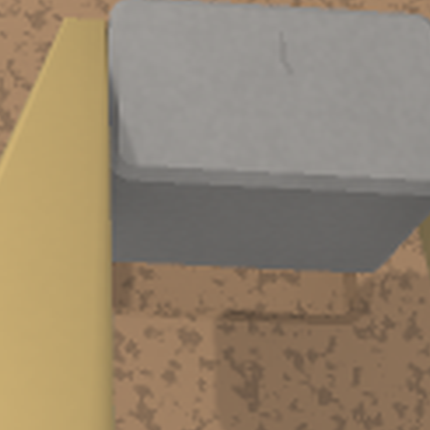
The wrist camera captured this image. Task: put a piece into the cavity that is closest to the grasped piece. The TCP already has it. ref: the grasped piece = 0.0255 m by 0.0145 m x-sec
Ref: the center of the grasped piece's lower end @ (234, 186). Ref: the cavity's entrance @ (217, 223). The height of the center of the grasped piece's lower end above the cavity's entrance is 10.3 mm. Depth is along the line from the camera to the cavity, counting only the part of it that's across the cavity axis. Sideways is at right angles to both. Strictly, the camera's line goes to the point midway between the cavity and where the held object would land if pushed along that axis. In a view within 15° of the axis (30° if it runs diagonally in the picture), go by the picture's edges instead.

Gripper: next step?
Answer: It's lined up and straight, so push it straight in.
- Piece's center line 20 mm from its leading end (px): (278, 96)
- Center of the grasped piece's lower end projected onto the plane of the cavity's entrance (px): (216, 223)
